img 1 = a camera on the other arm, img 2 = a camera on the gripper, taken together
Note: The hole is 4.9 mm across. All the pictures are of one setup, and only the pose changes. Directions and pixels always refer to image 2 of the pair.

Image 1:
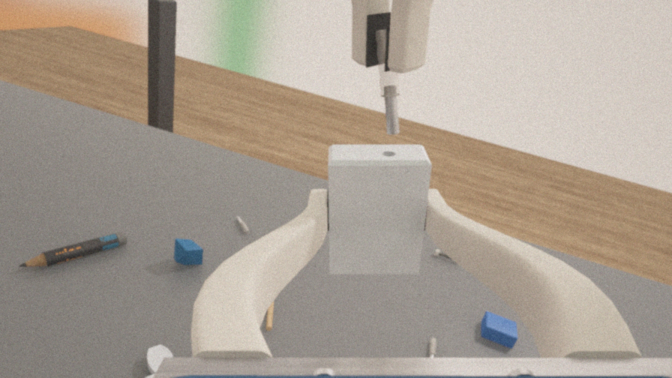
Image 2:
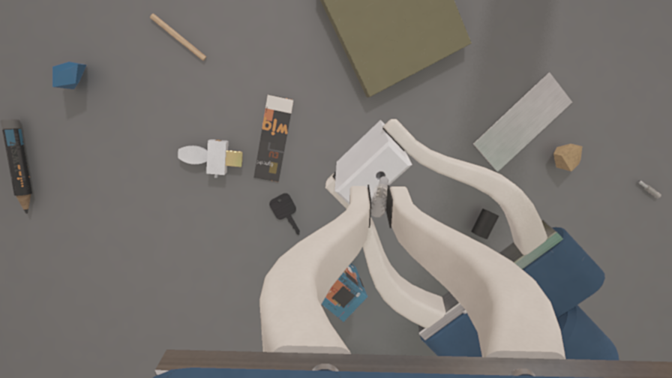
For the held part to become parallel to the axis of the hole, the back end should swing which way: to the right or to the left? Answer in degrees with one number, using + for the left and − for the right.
-9

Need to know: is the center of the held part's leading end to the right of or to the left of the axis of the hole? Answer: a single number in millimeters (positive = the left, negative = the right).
-1.1

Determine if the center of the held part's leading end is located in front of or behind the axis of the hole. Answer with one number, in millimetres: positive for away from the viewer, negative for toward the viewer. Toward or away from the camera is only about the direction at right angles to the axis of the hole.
-0.2

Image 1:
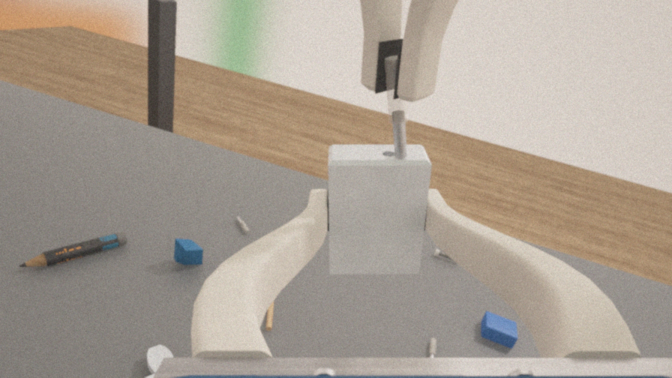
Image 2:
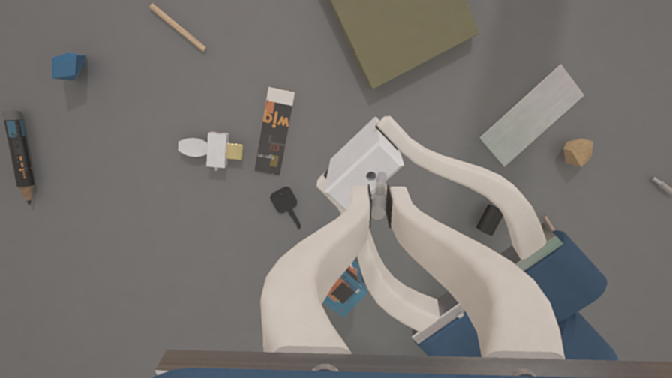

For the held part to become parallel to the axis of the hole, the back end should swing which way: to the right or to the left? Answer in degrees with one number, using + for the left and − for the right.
-6

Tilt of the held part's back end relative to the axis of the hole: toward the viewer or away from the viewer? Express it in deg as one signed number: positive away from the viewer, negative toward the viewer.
4

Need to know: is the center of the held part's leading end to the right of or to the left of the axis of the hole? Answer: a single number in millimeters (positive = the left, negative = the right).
-5.0

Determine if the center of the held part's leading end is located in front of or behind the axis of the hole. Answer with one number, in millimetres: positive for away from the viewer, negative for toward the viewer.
0.0

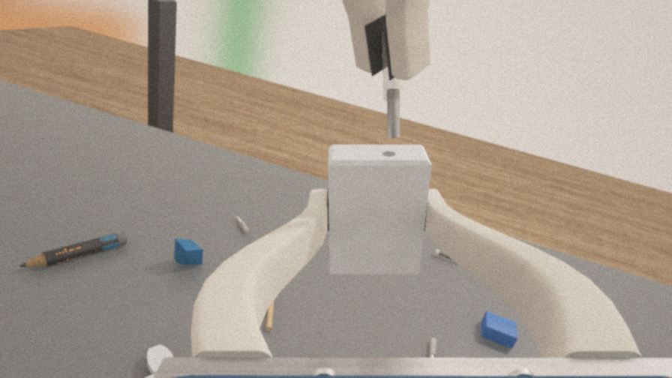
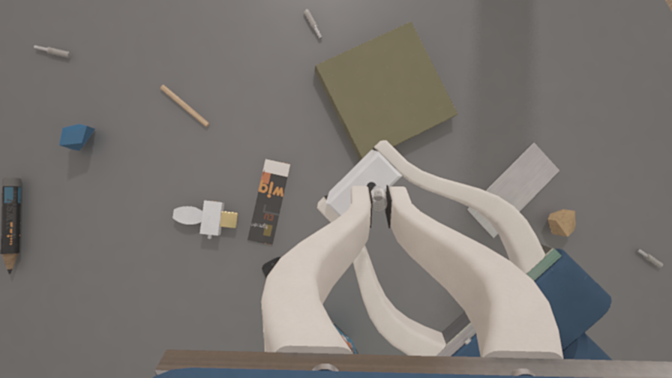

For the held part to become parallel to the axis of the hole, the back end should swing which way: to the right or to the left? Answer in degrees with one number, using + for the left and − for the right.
-3

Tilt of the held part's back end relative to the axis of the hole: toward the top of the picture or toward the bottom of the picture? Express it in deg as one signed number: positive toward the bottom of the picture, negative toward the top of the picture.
3

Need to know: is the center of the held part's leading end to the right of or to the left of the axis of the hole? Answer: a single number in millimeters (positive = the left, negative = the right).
-2.3

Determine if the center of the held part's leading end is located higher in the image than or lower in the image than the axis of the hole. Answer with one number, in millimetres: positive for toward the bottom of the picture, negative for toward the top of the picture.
0.8

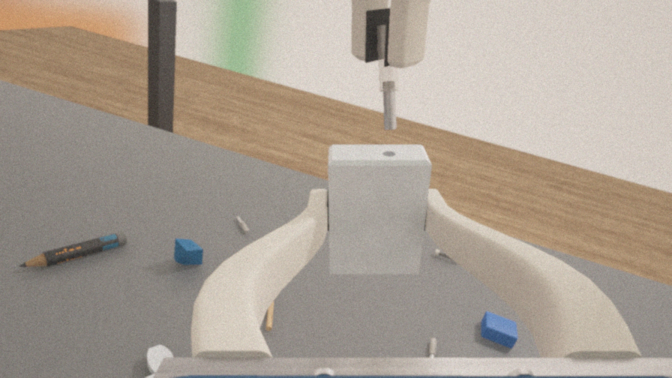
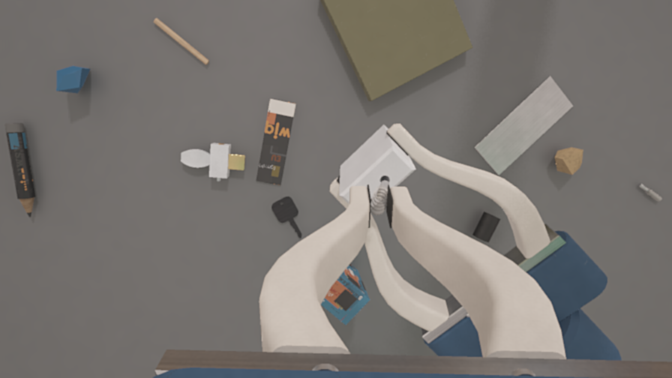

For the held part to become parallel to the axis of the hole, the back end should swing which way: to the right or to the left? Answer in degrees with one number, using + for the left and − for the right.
-9

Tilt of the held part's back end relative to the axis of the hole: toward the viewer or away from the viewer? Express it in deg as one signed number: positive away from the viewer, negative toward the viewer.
-7

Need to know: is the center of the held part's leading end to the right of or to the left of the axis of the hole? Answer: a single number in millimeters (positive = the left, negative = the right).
0.5

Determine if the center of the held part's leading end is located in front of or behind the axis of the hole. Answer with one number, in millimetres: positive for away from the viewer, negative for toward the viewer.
-1.1
